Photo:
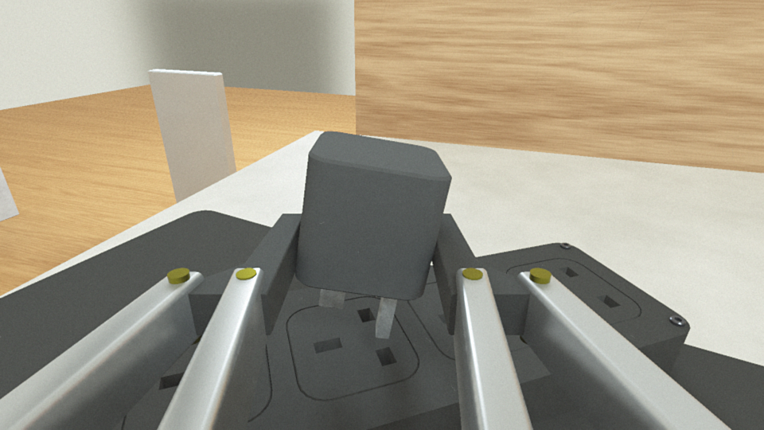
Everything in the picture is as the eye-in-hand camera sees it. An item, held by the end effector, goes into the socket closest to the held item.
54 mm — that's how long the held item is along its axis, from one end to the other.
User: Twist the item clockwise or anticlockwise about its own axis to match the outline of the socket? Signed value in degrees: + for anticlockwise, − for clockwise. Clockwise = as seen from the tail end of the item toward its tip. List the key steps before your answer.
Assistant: Across its tip, its midline runs from (319, 303) to (387, 312)
Matched to the socket, that would run from (319, 310) to (385, 306)
So it's rolled about 18° clockwise
Answer: 18
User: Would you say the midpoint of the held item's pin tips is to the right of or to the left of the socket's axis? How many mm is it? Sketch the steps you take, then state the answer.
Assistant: Tip at (353, 308), socket at (349, 340)
Gap along the axis ≈ 12.6 mm
Pushed straight in, it lands at (353, 337)
Its miss has a component of 4.8 px to the right
Scale that way ≈ 2.89 px/mm
Offset = 4.8 / 2.89 = 1.7 mm
Answer: 1.7 mm right
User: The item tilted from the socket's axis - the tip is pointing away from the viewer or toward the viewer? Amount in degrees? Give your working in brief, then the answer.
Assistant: If it were straight, the item would be seen about 52° from end-on
It's seen about 55° from end-on
Its tail end leans 55 - 52 = 3° away from the viewer, so its tip points toward the viewer
Answer: 3° toward
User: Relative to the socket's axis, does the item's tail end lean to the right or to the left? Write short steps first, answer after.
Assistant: Tip at (353, 308)
50 mm back along its center line: (378, 164)
If it were straight, that would be at (350, 165)
The difference has a component of 28.6 px to the right
At about 3.48 px/mm, that's 28.6 / 3.48 = 8.2 mm
Its tail end leans asin(8.2 / 50) = 9° that way, so its tip points to the left
Answer: right
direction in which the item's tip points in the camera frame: [-0.17, 0.92, 0.36]
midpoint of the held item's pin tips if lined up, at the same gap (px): (348, 310)
